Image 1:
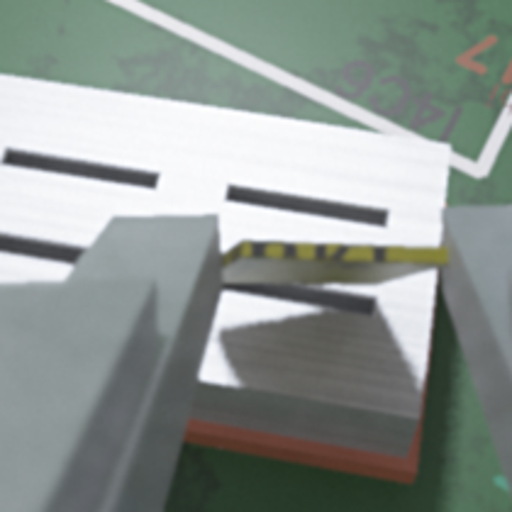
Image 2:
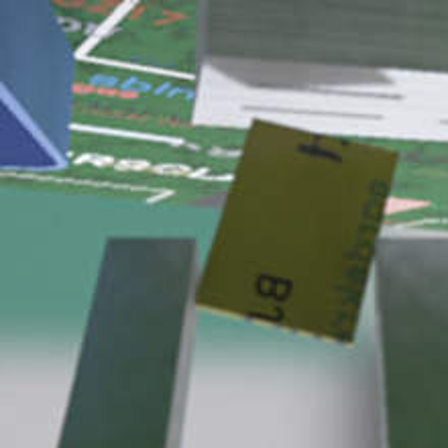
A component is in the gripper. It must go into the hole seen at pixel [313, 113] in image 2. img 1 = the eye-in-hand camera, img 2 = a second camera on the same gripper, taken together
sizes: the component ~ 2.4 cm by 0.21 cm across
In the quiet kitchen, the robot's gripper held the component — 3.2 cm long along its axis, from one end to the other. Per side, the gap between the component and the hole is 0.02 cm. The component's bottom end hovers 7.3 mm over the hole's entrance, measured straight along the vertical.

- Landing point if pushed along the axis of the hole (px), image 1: x=290, y=294
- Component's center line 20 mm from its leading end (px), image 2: x=293, y=250

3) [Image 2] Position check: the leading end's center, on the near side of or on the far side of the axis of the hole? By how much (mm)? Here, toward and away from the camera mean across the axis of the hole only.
Near side, 13.5 mm
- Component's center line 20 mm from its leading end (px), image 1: x=323, y=262
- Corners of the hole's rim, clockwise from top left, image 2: x=243, y=106, x=382, y=116, x=379, y=119, x=242, y=110
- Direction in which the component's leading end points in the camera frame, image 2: [0.24, -0.89, 0.39]
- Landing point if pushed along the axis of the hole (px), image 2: x=326, y=92
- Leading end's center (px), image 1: x=289, y=276

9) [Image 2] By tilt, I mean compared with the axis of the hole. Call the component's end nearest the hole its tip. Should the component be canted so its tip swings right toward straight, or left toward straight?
Left

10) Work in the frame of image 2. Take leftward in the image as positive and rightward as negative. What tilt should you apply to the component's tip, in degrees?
13°
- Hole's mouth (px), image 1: x=306, y=205

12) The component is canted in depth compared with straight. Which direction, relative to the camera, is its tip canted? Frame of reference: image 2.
Away from the camera

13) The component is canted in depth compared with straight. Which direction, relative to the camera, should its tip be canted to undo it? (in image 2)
Toward the camera

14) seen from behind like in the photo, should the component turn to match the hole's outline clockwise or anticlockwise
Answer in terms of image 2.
clockwise

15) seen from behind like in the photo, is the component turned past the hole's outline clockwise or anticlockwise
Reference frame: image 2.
anticlockwise
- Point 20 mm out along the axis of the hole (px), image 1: x=305, y=146
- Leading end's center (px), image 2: x=325, y=136

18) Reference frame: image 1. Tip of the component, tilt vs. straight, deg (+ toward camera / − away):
-15°

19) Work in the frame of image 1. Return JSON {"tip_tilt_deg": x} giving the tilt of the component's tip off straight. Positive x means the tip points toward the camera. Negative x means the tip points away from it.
{"tip_tilt_deg": -15}
